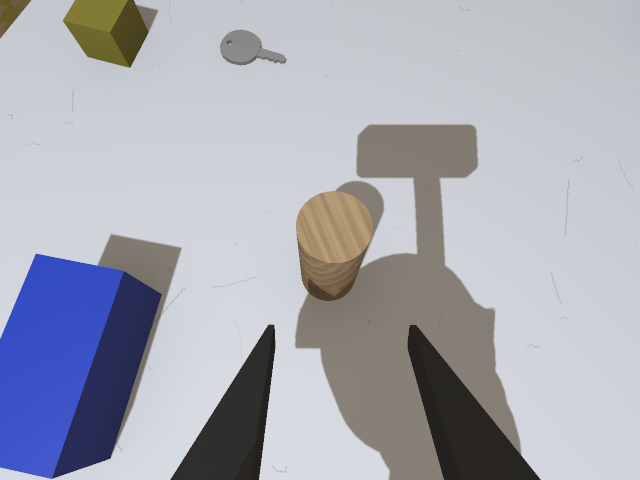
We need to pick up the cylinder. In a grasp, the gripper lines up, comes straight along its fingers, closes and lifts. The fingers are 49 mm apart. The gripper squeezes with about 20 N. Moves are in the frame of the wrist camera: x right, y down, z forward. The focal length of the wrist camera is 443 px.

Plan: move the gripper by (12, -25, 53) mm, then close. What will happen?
A finger hits the cylinder on the way in.
